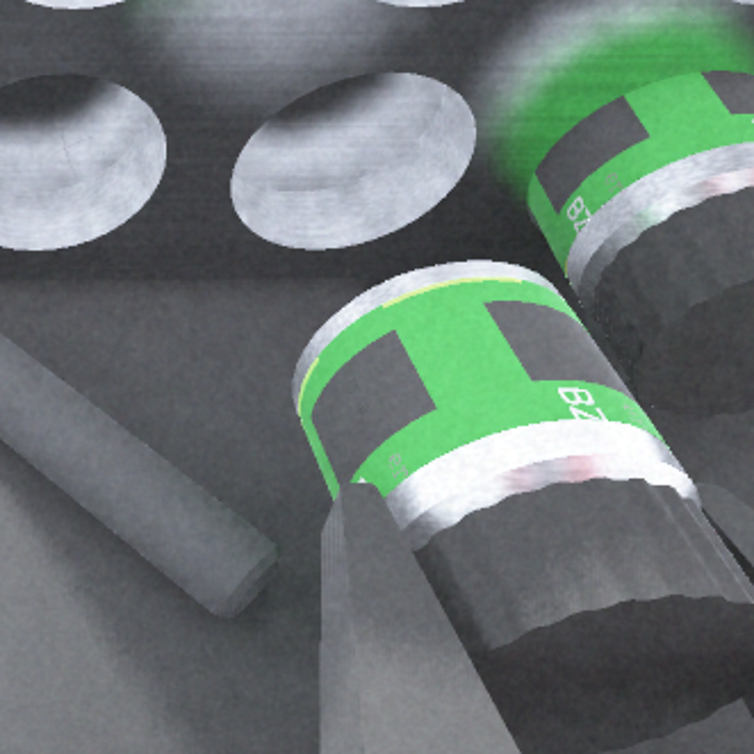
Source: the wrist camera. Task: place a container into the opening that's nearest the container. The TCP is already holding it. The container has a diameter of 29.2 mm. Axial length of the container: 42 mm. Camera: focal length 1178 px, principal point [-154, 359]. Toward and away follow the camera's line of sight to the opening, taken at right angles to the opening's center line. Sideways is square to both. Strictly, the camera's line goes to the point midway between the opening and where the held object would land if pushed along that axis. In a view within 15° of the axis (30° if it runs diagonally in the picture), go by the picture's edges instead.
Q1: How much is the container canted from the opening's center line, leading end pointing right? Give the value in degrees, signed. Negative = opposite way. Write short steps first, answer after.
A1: Leading end at [419, 349]
30 mm back along its center line: [540, 571]
If it were straight, that would be at [514, 589]
The difference has a component of 31.2 px right
At about 11.75 px/mm, that's 31.2 / 11.75 = 2.7 mm
Its tail end leans asin(2.7 / 30) = 5° that way, so its leading end points left
So: -5
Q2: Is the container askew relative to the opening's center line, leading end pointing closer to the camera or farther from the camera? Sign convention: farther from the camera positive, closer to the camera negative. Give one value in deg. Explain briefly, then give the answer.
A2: Leading end at [419, 349]
30 mm back along its center line: [540, 571]
If it were straight, that would be at [514, 589]
The difference has a component of 10.2 px closer to the camera
At about 4.67 px/mm, that's 10.2 / 4.67 = 2.2 mm
Its tail end leans asin(2.2 / 30) = 4° that way, so its leading end points farther from the camera
So: 4
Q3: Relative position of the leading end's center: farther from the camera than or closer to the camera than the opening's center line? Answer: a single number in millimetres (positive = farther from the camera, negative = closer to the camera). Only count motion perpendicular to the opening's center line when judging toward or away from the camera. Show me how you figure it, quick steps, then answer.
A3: Leading end at [419, 349], opening at [350, 167]
Gap along the axis ≈ 32.3 mm
Pushed straight in, it lands at [344, 157]
Its miss has a component of 11.2 px closer to the camera
Scale that way ≈ 5.35 px/mm
Offset = 11.2 / 5.35 = 2.1 mm
So: -2.1
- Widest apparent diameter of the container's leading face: 245 px
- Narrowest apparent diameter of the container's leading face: 144 px
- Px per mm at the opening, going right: 8.4
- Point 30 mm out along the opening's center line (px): [420, 343]
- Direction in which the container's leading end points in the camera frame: [-0.03, -0.70, 0.71]
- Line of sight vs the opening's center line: 46 degrees
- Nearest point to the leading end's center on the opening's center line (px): [426, 358]
